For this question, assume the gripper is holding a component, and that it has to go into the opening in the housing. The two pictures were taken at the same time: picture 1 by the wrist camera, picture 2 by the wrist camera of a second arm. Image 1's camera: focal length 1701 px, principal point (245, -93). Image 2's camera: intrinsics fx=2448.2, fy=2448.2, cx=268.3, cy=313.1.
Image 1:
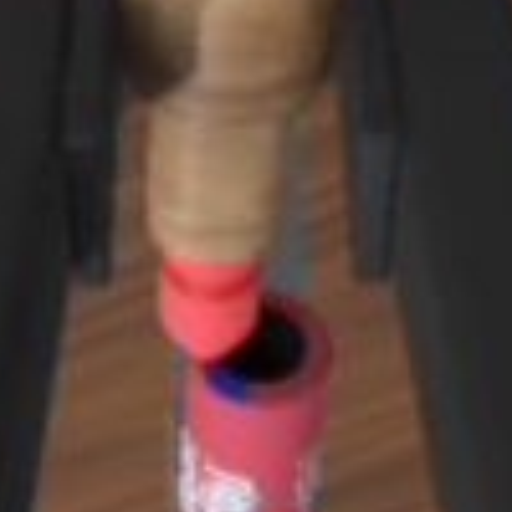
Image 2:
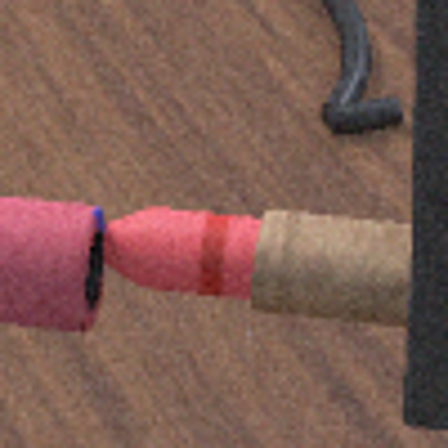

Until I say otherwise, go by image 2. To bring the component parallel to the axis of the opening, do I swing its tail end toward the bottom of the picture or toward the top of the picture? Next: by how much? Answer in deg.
0°
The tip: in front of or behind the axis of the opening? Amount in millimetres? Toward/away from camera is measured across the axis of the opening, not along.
behind, 3.8 mm
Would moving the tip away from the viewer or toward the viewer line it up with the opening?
toward
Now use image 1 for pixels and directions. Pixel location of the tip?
(206, 339)
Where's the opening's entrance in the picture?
(259, 344)
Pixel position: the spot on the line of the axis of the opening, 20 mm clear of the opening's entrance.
(274, 190)
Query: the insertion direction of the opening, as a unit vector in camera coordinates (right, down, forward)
[-0.05, 0.78, 0.62]
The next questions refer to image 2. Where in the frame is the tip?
(106, 243)
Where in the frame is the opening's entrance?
(94, 270)
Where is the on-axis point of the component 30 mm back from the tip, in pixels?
(398, 275)
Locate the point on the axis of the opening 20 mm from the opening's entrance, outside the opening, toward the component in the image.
(291, 291)
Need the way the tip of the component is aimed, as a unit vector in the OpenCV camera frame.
[-0.99, -0.11, 0.11]
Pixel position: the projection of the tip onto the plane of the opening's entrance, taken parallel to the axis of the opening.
(104, 243)
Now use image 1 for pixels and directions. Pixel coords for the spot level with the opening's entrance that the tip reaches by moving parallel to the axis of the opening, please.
(206, 340)
